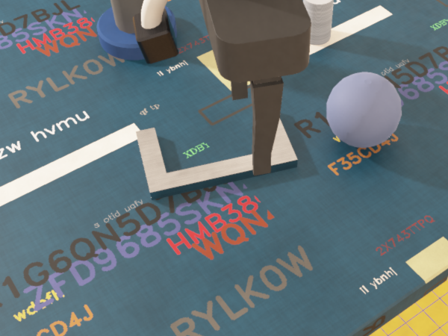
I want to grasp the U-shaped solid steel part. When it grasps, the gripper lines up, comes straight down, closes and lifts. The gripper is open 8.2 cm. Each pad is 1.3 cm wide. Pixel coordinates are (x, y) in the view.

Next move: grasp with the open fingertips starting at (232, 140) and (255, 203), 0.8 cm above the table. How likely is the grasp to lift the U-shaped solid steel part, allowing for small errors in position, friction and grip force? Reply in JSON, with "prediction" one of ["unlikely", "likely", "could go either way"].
{"prediction": "could go either way"}
